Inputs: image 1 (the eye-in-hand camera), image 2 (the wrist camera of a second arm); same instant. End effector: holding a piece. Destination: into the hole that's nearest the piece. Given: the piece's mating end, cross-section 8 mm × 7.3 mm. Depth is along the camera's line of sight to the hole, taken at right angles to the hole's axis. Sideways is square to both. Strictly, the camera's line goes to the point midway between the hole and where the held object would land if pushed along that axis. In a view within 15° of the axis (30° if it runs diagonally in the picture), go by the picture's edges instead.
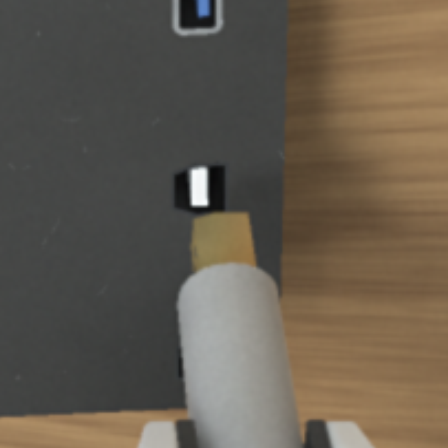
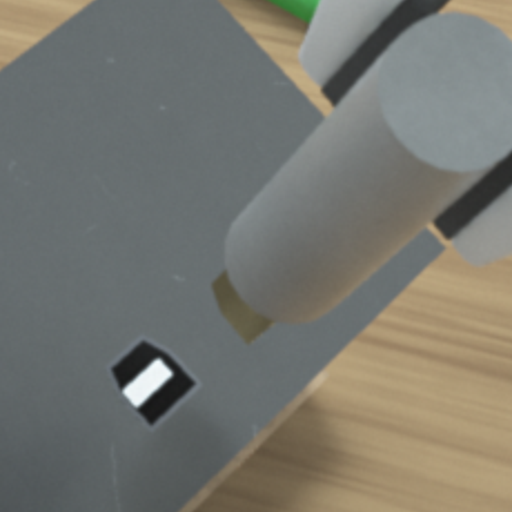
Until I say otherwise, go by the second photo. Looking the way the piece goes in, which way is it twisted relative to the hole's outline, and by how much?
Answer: Clockwise, 3.3°
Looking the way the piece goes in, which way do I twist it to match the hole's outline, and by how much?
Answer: Counterclockwise, 3.3°
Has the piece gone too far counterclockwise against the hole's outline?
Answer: No
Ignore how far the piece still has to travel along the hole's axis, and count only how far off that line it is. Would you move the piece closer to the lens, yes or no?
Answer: Yes
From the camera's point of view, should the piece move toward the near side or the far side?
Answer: Toward the near side.
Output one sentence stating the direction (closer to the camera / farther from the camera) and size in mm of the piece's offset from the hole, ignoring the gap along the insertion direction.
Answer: The piece is 4 mm farther from the camera.
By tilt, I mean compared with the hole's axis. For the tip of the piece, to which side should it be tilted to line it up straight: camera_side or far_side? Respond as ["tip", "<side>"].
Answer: ["tip", "camera_side"]
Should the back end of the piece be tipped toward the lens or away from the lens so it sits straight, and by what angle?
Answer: Away from the lens, 11.7°
